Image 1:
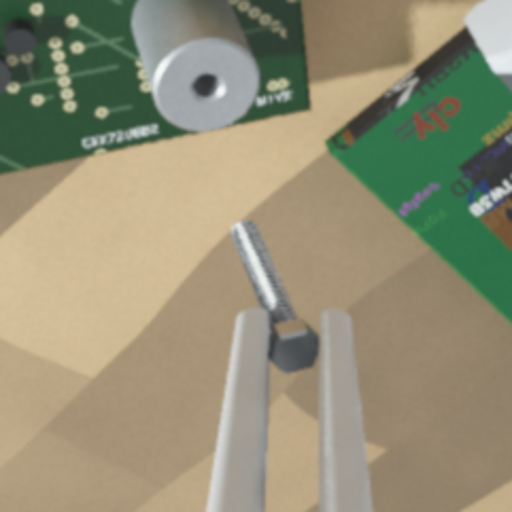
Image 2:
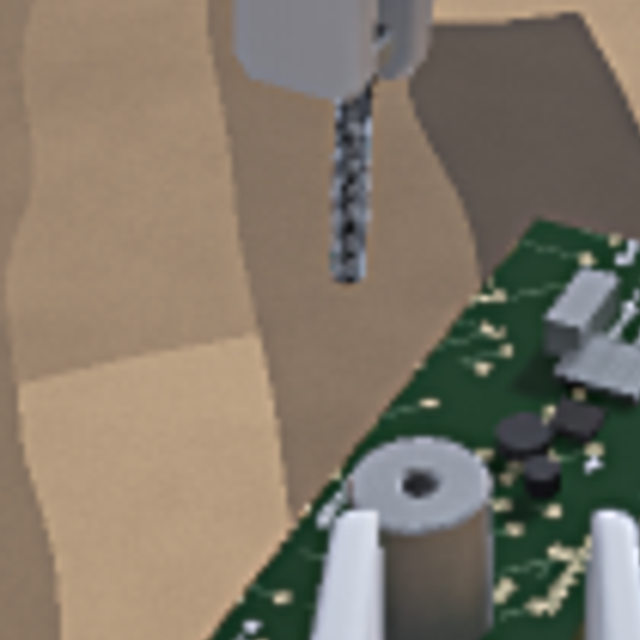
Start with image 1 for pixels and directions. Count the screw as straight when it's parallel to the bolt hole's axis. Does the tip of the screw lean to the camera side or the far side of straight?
It leans to the far side, by 7°.

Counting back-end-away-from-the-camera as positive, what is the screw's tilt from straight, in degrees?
-7 degrees

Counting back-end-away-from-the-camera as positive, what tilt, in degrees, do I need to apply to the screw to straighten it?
7 degrees

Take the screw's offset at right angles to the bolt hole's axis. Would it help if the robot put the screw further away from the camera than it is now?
No

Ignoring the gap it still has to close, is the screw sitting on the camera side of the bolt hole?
No

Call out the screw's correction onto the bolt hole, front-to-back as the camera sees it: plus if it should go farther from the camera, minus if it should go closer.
-6 mm
